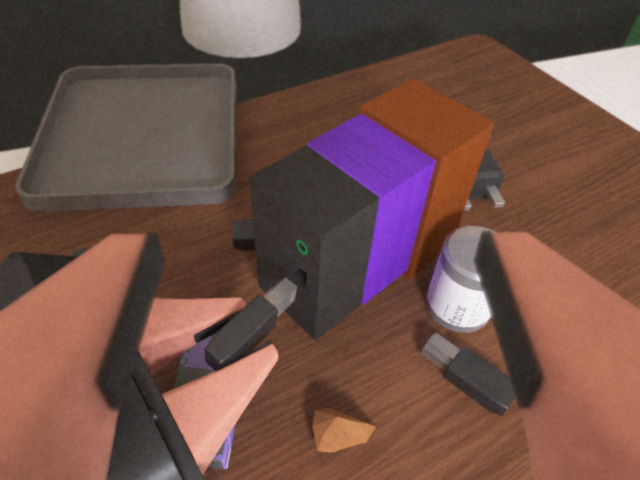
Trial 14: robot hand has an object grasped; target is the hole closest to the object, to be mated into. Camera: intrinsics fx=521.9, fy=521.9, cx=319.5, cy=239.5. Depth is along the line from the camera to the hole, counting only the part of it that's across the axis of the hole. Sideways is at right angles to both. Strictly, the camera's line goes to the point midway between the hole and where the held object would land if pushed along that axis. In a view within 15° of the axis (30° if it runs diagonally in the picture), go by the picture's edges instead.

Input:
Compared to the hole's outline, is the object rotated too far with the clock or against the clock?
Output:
with
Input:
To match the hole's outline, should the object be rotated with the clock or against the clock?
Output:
against
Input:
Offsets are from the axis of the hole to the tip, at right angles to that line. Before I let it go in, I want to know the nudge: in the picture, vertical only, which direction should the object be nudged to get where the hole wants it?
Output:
Up
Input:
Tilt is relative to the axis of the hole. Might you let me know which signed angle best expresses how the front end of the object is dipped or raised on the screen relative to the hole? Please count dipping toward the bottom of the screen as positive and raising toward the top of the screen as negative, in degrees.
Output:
-7.5°
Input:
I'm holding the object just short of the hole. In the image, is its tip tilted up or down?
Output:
Up
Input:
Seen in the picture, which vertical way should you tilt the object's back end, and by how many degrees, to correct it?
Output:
Up, 7.5°
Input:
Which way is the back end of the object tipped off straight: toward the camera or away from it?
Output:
The back end is tipped toward the camera.
